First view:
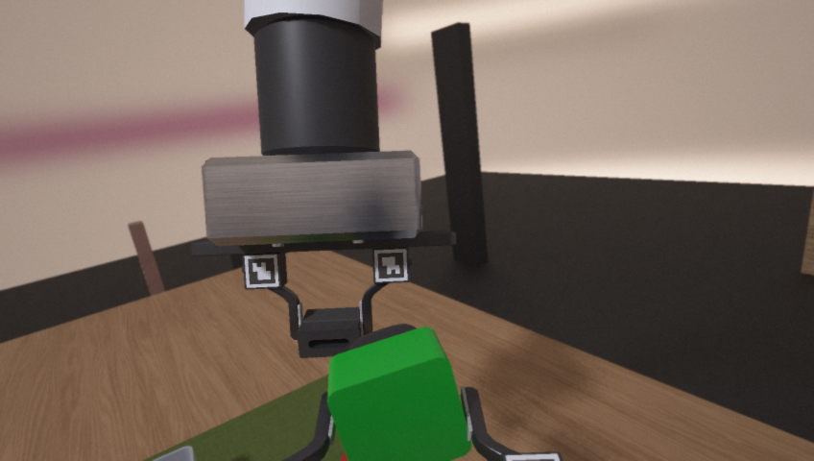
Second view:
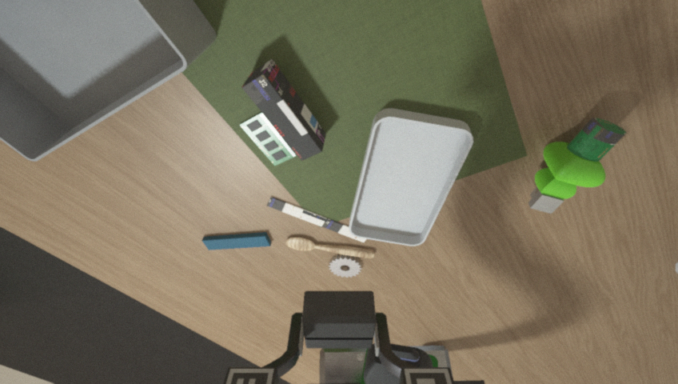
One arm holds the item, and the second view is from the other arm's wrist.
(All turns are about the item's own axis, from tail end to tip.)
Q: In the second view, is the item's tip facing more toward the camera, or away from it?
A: Toward
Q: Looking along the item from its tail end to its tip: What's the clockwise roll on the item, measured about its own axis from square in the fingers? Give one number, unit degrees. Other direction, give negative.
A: -14
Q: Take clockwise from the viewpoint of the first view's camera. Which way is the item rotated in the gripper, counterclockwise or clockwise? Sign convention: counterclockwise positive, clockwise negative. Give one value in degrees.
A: 14
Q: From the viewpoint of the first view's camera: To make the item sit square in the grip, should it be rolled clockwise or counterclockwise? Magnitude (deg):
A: Clockwise, 14°
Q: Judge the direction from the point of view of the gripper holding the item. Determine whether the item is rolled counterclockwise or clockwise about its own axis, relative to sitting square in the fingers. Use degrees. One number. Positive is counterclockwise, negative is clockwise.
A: 14
